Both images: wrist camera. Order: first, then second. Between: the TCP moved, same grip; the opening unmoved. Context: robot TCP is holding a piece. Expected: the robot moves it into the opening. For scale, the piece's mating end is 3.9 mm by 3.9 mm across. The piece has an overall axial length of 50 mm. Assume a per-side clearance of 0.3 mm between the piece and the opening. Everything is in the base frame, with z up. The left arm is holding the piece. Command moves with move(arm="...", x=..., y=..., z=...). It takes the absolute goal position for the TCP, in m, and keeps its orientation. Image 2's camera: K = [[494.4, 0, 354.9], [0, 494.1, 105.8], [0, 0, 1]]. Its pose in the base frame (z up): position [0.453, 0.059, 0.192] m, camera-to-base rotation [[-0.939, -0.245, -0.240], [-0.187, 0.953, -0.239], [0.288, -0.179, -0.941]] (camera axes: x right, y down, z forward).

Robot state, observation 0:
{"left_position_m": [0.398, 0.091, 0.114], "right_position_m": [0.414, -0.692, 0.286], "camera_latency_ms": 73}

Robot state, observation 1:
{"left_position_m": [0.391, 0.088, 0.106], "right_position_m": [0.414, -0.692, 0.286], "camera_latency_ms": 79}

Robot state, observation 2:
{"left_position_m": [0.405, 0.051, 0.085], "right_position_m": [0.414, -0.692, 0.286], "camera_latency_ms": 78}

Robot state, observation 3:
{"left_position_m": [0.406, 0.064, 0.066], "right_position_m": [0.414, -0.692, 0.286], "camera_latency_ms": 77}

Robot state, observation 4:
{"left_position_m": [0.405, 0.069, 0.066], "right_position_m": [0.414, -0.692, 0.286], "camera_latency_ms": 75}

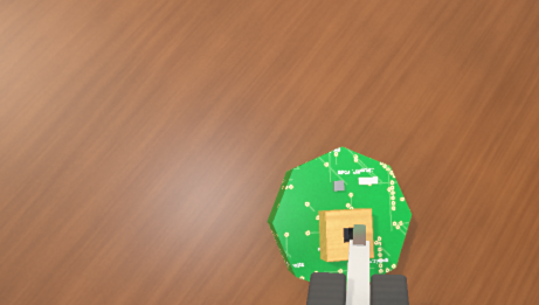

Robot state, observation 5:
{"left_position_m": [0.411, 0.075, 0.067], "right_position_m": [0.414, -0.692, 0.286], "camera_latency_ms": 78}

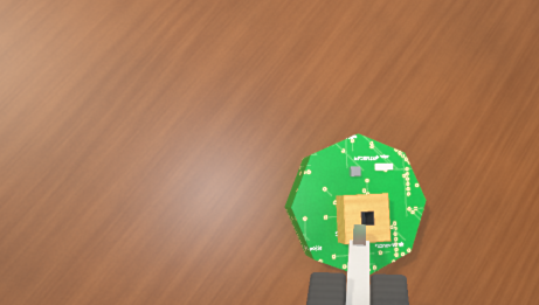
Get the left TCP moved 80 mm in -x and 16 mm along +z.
move(arm="left", x=0.331, y=0.075, z=0.083)
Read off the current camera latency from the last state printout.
78 ms
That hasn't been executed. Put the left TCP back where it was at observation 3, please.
move(arm="left", x=0.406, y=0.064, z=0.066)
